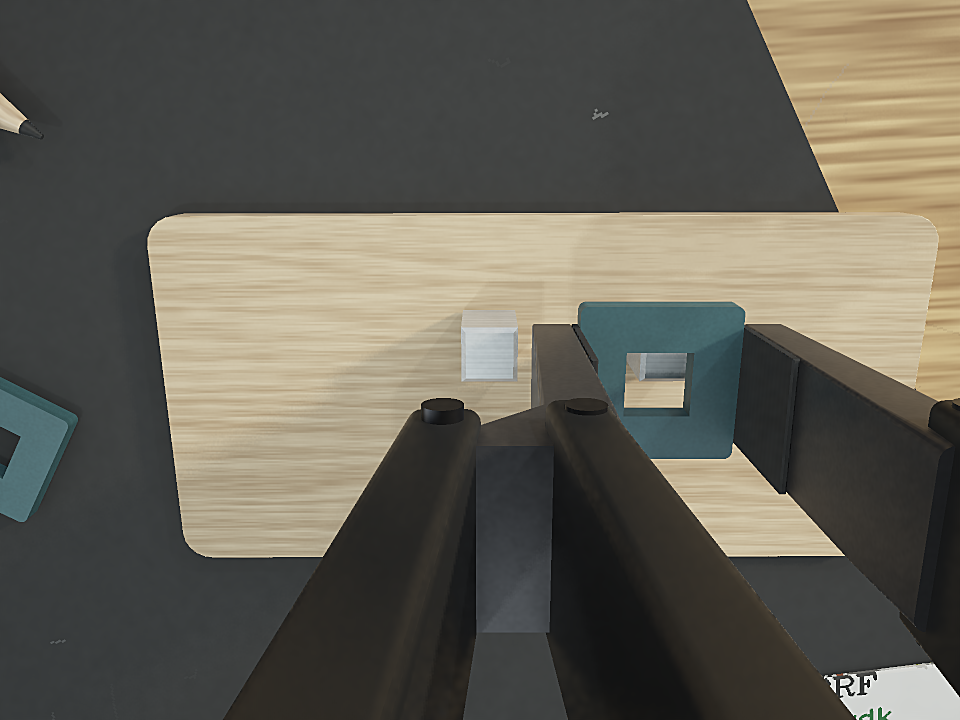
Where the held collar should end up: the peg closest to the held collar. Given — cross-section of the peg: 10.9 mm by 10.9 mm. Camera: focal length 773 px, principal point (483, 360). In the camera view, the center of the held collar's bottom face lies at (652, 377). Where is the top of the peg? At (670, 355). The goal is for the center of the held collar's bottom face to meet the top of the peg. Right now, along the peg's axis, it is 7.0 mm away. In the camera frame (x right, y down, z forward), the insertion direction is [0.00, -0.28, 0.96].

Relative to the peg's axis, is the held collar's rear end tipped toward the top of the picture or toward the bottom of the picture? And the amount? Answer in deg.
0°
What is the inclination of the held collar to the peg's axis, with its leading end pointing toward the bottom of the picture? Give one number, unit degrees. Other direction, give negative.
0
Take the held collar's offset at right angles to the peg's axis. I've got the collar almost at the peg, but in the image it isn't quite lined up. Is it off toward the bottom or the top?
bottom
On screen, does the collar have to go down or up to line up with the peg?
Up
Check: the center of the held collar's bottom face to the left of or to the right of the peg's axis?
left
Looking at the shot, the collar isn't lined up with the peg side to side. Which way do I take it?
Right
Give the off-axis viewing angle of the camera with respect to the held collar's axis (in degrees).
21°
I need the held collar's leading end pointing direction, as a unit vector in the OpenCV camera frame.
[0.00, -0.28, 0.96]
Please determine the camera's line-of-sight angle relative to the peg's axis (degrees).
21°
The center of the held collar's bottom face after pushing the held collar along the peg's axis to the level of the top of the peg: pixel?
(645, 366)
